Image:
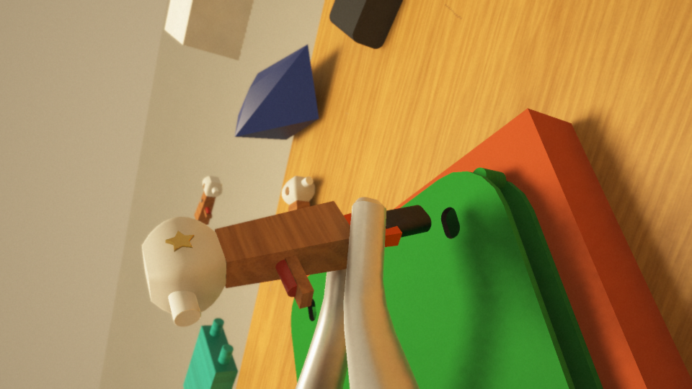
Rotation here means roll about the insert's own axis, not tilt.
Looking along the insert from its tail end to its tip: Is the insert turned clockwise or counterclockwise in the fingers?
counterclockwise
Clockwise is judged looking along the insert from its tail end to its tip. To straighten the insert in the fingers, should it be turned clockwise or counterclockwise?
clockwise
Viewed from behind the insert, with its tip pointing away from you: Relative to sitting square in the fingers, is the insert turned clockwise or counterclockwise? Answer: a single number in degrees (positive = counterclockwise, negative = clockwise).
+23.8
